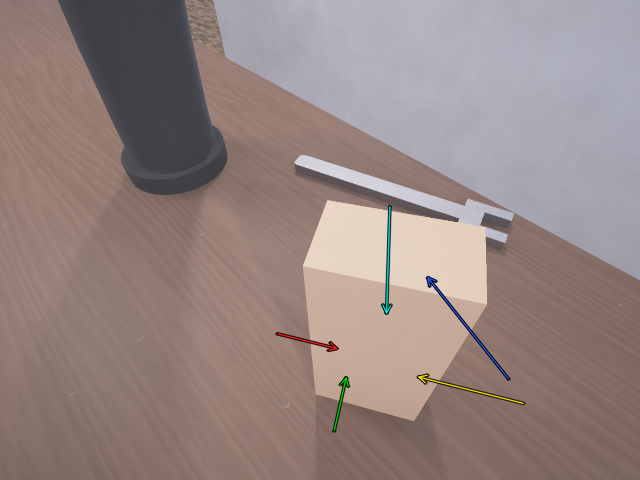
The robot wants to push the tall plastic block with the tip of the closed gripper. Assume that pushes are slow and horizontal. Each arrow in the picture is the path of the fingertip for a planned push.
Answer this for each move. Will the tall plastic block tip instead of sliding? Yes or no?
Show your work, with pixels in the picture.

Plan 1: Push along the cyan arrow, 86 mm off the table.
Center of mass: [378, 331]
Path: [389, 206] to [386, 312]
The push is 86 mm up, and the edge of the base is 15 mm past the center of mass.
Tipping takes table friction over about 0.2, and most tables have more.
Answer: Yes
